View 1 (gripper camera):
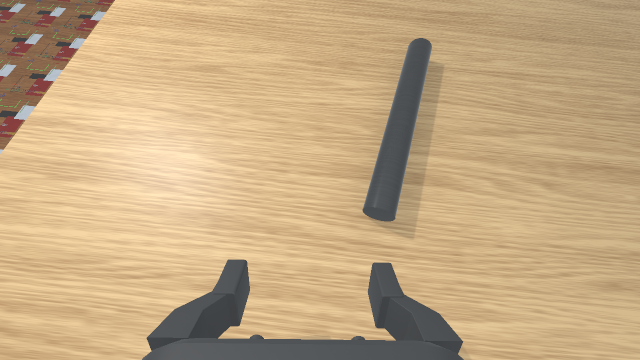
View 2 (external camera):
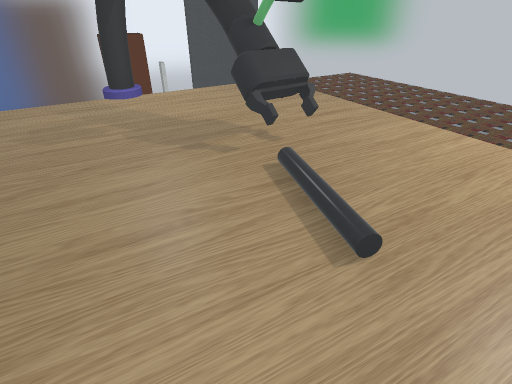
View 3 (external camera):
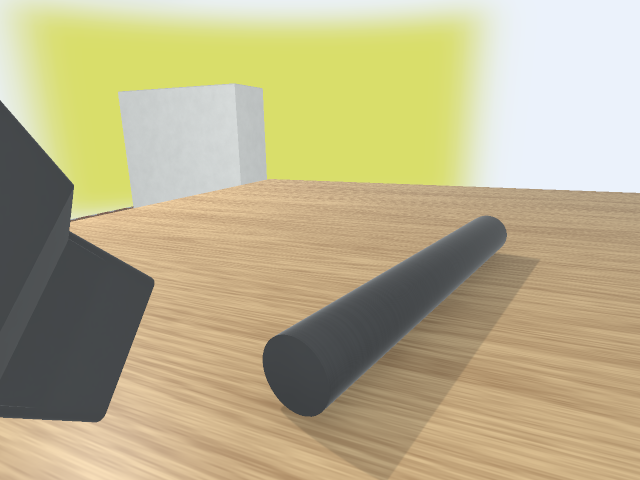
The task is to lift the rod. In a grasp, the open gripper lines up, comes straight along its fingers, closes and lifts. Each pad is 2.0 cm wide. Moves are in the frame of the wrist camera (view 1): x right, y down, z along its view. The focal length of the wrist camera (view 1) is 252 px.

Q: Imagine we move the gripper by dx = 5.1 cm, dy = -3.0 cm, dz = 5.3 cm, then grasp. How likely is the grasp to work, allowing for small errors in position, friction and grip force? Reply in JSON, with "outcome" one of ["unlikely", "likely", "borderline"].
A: {"outcome": "borderline"}
